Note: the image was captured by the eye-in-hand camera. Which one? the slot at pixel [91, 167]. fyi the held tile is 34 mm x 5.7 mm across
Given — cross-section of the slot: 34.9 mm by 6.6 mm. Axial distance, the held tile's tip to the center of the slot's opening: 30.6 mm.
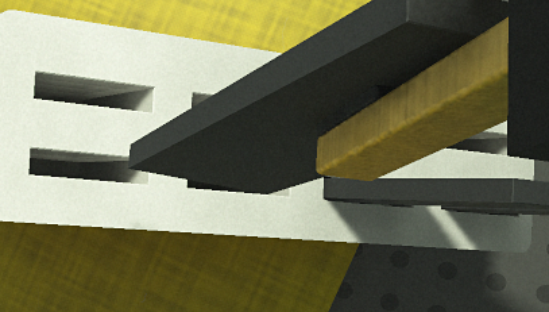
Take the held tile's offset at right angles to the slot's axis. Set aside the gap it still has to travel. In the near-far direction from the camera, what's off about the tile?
It's too far from the camera.
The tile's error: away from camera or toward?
Away from the camera.
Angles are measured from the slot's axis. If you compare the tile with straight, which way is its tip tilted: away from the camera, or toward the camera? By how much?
Away from the camera, 11 degrees
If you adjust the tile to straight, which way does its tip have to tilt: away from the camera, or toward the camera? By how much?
Toward the camera, 11 degrees
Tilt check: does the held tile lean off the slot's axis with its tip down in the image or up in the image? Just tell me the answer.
down
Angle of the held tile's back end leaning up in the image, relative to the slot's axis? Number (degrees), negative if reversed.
10
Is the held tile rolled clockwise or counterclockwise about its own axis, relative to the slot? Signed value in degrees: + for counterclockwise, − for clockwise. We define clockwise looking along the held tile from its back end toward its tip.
-7
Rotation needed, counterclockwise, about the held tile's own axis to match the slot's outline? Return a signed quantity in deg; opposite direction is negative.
7
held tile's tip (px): (199, 169)
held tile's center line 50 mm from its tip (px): (324, 116)
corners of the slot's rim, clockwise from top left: (31, 148), (150, 159), (148, 184), (29, 174)
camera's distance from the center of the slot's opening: 22.5 cm
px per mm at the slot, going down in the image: 3.9
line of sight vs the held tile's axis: 27 degrees
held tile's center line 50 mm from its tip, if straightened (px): (377, 166)
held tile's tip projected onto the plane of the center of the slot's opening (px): (126, 171)
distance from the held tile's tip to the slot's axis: 10.4 mm
